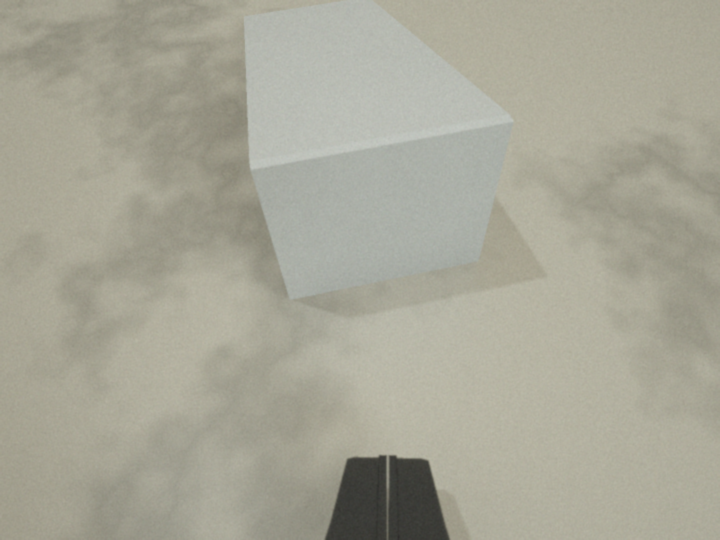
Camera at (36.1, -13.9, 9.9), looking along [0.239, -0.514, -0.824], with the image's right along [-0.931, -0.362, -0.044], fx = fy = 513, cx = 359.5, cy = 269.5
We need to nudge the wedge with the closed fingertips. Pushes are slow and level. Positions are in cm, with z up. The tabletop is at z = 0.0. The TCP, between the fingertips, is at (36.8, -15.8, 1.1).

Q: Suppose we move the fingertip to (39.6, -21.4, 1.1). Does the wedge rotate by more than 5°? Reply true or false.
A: false

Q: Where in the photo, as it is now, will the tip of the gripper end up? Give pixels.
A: (355, 189)
